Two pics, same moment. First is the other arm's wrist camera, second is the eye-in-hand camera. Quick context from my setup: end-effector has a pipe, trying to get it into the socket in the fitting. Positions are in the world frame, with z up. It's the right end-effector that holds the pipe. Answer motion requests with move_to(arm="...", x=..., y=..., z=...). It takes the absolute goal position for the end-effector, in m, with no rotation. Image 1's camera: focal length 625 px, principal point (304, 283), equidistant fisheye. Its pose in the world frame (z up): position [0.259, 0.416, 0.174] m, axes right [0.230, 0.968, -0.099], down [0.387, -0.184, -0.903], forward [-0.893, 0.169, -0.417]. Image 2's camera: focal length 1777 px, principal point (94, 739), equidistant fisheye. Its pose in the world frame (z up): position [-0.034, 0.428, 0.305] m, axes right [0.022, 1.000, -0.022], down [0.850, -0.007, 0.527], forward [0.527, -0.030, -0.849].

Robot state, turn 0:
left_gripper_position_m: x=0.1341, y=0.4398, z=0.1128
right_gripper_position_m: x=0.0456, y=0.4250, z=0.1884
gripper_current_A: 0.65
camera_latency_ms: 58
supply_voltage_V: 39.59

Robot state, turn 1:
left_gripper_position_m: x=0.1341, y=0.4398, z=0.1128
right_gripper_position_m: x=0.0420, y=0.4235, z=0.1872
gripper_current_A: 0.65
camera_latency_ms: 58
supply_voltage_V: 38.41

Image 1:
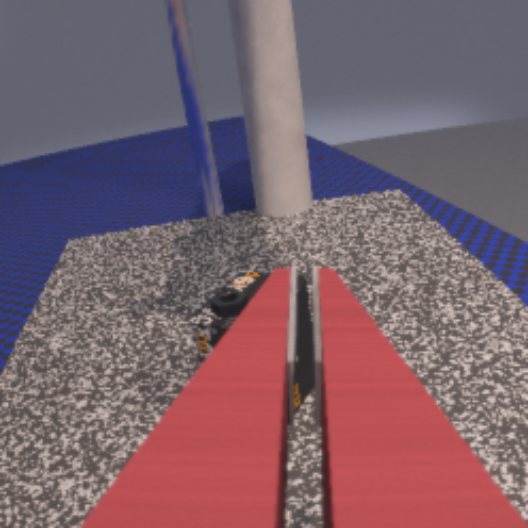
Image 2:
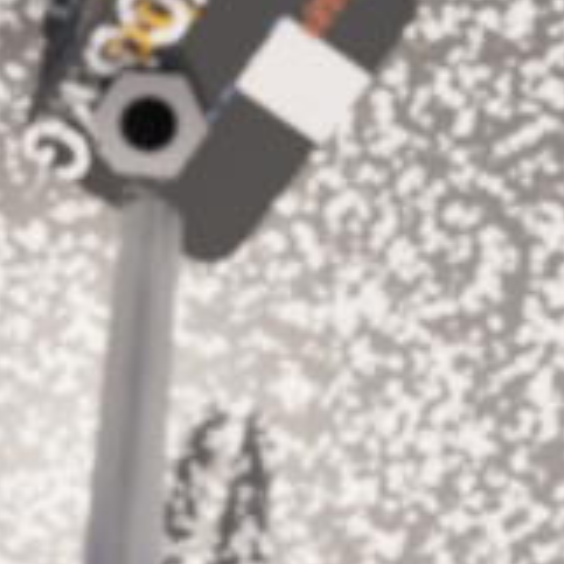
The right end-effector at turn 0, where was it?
x=0.0456, y=0.4250, z=0.1884

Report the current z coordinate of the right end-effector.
0.1872 m
